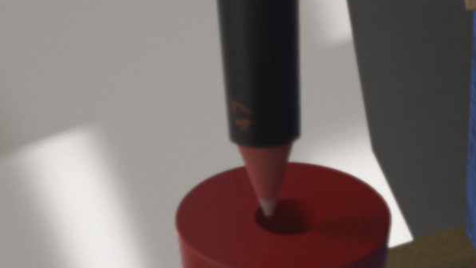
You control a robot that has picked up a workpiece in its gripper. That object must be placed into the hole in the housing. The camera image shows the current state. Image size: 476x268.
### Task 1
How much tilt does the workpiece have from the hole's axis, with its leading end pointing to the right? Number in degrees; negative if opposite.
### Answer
2
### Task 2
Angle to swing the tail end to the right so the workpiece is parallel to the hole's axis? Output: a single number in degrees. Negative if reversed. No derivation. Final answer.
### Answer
2
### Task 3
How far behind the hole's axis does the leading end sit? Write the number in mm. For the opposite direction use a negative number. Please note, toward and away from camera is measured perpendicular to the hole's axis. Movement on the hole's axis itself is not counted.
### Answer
-2.1
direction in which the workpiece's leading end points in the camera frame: [0.03, 0.87, 0.49]
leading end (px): [269, 214]
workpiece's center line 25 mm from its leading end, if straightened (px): [265, 26]
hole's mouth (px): [288, 215]
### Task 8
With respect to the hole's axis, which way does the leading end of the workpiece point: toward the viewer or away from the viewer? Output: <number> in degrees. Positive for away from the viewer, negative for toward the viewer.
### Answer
-4
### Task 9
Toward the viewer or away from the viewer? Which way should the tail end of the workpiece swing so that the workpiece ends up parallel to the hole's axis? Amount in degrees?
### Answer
toward, 4°
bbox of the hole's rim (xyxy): [254, 198, 322, 234]
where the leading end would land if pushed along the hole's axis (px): [269, 223]
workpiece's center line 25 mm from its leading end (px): [259, 24]
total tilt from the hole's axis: 4°
